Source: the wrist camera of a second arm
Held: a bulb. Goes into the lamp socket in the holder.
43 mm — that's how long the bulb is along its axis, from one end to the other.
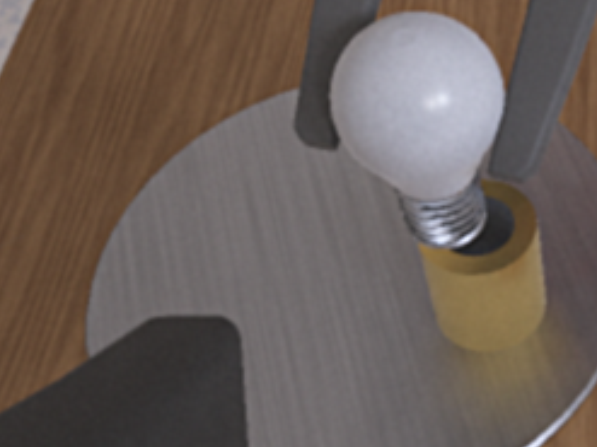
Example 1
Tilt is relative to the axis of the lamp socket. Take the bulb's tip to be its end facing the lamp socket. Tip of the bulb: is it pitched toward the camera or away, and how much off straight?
Away, 2°

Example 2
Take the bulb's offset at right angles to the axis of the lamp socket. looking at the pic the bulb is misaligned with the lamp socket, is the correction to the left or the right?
to the right

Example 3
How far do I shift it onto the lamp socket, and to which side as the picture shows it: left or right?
5.1 mm to the right

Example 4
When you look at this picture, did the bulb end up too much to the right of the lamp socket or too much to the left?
left

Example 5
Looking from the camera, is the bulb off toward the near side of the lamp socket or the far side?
Near side
